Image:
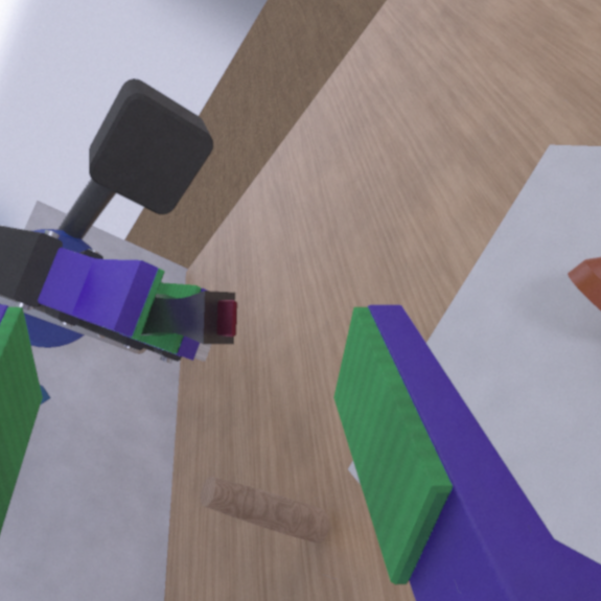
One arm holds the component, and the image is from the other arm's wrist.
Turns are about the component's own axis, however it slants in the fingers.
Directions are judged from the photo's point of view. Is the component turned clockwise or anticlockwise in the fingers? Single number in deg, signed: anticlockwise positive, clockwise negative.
19
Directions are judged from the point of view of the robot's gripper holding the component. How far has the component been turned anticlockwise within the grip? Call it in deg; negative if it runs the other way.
-19
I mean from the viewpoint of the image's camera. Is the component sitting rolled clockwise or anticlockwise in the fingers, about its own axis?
anticlockwise
